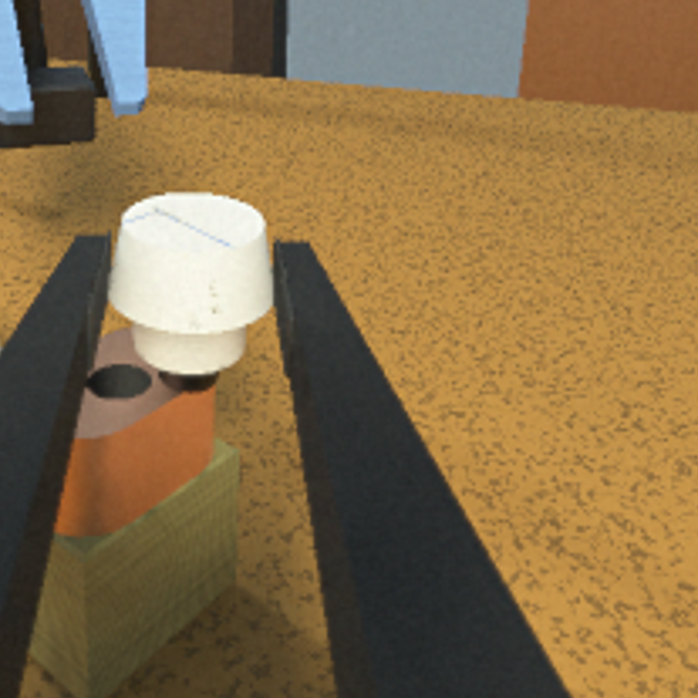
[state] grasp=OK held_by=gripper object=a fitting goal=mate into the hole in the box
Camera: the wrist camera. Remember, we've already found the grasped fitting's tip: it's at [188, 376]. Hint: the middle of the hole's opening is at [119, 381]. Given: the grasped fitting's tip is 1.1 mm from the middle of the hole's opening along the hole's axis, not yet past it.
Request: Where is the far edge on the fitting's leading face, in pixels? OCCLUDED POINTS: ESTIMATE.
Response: [187, 359]
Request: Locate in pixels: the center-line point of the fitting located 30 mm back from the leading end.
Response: [192, 250]
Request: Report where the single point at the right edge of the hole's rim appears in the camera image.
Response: [151, 380]
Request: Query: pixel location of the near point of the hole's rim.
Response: [118, 400]
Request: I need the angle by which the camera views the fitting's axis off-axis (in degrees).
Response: 55 deg
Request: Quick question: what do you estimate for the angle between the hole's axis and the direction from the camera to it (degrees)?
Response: 58 deg
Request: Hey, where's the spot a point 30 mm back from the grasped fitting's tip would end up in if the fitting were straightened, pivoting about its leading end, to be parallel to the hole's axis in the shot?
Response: [188, 247]
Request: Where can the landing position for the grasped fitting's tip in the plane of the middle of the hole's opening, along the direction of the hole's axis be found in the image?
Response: [188, 380]
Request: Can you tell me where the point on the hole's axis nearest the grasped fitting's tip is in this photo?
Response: [119, 376]
